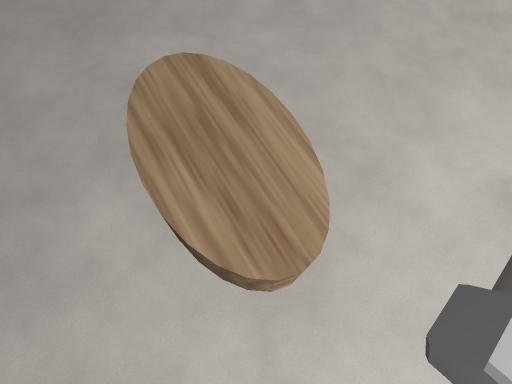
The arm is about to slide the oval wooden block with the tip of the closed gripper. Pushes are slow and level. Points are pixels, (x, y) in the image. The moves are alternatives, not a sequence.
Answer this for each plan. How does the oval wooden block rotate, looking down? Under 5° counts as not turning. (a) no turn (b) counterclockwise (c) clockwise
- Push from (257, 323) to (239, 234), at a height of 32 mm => a
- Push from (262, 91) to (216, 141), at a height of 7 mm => b
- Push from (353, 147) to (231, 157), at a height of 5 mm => b
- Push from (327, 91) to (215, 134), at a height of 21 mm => b
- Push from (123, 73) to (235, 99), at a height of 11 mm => c
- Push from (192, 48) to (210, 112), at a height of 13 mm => a
